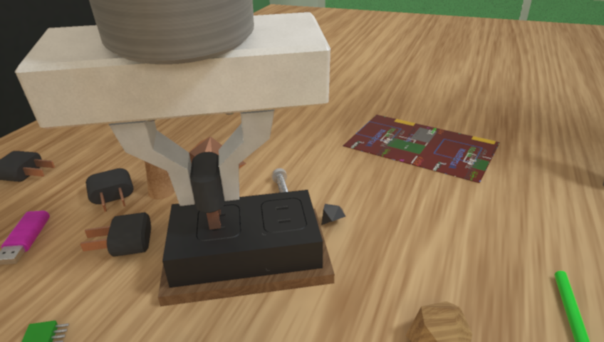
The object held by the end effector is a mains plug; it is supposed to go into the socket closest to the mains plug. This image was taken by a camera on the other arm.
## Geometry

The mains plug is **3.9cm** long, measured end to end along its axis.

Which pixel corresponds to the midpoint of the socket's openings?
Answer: [218, 221]
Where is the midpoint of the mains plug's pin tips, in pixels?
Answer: [215, 221]
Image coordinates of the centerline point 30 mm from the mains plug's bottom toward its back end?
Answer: [207, 178]
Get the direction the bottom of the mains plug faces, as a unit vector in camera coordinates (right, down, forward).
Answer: [0.04, 0.85, 0.52]
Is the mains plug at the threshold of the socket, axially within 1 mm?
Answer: Yes
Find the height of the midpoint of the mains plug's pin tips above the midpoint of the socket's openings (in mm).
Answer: 0 mm
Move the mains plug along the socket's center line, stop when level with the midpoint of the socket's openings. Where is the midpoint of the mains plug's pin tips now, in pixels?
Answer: [215, 222]
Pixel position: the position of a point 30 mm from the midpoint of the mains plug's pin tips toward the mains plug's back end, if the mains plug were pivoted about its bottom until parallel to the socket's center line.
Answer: [208, 178]
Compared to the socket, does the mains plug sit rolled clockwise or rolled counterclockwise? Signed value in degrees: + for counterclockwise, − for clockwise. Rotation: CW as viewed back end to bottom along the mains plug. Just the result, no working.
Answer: 0
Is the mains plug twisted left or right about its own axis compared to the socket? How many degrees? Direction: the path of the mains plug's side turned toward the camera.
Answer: 0°
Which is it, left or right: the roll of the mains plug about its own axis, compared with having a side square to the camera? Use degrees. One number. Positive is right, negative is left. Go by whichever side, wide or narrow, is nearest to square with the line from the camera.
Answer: -7
